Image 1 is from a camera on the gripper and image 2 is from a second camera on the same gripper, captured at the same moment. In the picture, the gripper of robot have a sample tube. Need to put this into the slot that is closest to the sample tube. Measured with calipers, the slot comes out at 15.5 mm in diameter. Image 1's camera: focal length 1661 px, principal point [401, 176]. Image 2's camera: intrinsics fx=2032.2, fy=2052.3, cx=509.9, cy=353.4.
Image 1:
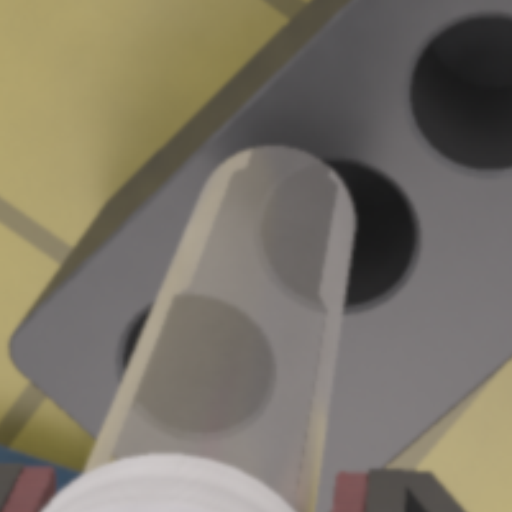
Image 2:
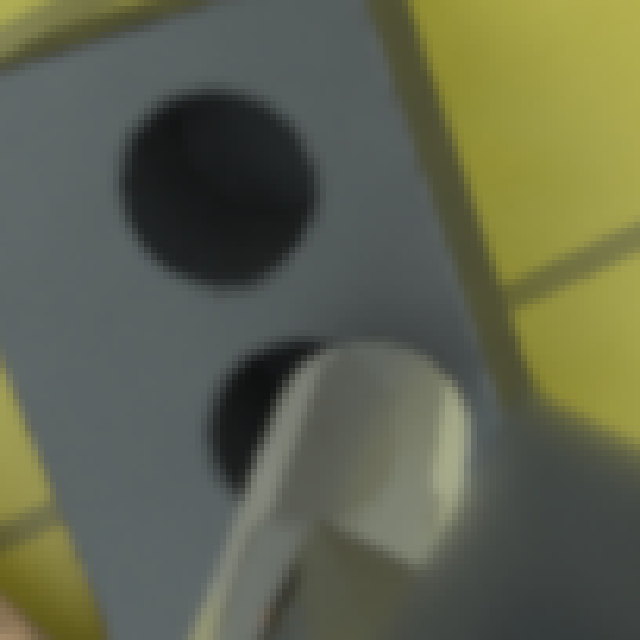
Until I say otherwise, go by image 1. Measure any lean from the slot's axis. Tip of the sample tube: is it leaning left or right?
Left.
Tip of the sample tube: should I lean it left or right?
Right.
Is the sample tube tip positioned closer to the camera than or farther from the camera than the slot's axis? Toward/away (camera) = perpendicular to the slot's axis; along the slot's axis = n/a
Closer
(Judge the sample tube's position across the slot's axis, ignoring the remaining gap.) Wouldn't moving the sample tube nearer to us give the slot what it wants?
No
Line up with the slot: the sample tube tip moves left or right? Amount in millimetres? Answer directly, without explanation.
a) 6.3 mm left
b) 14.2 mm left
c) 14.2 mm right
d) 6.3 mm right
d
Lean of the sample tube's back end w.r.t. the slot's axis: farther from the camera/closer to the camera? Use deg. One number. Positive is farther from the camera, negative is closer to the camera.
-1
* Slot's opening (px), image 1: [337, 237]
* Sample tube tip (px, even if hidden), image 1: [276, 217]
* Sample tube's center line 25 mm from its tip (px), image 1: [247, 321]
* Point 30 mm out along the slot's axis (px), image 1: [298, 366]
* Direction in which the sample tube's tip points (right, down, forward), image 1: [0.02, -0.31, 0.95]
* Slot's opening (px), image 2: [304, 436]
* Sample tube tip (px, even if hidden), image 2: [373, 429]
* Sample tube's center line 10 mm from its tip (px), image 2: [361, 477]
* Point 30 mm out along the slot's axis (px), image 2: [258, 574]
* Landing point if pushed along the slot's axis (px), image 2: [378, 406]
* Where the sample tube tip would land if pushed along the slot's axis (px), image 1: [285, 196]
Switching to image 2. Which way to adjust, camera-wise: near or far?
Far.
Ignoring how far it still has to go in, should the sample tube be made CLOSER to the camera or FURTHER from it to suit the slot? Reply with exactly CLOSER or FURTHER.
FURTHER
